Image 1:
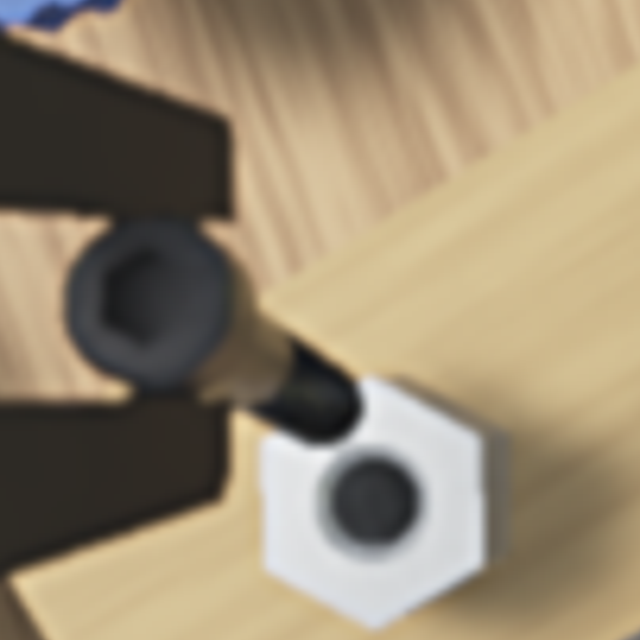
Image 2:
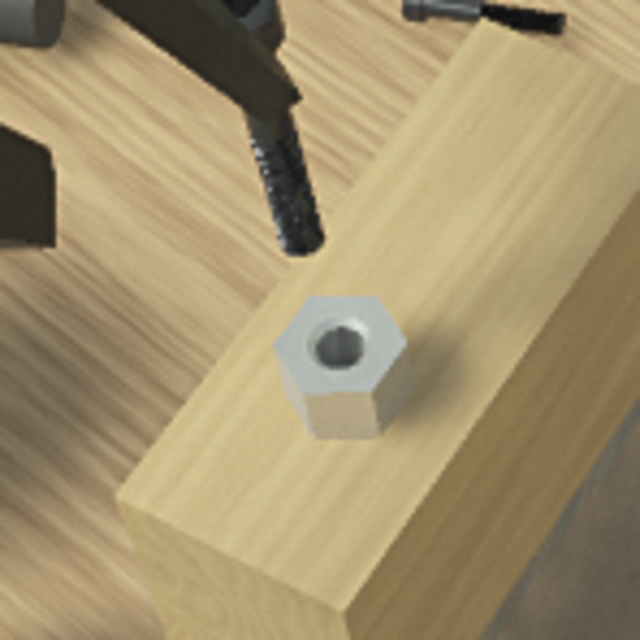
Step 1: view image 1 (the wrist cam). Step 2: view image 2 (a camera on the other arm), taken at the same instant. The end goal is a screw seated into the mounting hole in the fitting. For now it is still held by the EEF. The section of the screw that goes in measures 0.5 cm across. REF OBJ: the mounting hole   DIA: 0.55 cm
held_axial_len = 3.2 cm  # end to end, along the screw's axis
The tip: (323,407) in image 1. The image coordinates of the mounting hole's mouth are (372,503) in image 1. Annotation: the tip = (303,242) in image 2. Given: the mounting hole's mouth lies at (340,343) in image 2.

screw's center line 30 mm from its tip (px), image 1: (157,304)
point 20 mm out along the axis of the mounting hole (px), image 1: (280,529)
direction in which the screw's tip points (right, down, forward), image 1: [0.05, 0.19, 0.98]
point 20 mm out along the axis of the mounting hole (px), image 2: (317,231)
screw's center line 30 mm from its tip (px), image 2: (242,18)
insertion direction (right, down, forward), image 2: [0.02, 0.52, 0.85]
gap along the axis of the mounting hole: 0.011 m
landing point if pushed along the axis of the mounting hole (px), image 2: (316,304)
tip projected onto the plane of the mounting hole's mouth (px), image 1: (372,401)

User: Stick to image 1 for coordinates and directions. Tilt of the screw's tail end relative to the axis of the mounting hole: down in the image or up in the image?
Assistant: up

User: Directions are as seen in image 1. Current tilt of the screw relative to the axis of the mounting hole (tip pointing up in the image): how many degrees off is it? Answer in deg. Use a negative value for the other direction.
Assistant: -10

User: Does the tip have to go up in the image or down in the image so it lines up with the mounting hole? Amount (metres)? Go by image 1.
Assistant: down, 0.006 m

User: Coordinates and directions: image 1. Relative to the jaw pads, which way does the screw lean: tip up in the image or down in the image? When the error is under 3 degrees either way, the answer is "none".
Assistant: down

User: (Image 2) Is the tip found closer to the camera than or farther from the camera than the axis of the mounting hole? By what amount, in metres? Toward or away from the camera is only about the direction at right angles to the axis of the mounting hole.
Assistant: farther, 0.006 m

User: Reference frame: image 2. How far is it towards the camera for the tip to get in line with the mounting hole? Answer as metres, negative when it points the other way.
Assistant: 0.006

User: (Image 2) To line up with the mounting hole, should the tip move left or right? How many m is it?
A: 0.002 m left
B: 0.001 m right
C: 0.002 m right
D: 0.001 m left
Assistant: C

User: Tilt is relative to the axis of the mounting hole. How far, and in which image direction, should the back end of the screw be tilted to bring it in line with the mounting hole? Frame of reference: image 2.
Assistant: 2° to the right
